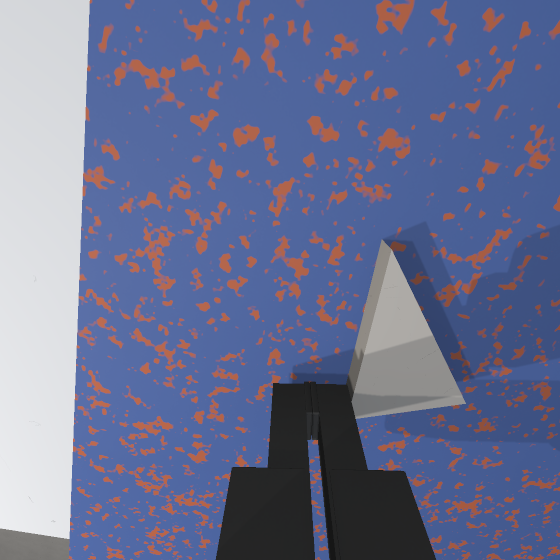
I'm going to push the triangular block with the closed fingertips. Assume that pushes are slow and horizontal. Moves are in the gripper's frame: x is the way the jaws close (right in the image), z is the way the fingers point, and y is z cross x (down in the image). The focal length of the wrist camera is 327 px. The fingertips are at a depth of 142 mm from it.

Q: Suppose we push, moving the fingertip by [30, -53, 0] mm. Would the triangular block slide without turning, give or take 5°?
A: No

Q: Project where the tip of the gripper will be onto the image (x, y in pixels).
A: [394, 281]

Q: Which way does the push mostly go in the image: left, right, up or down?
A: up
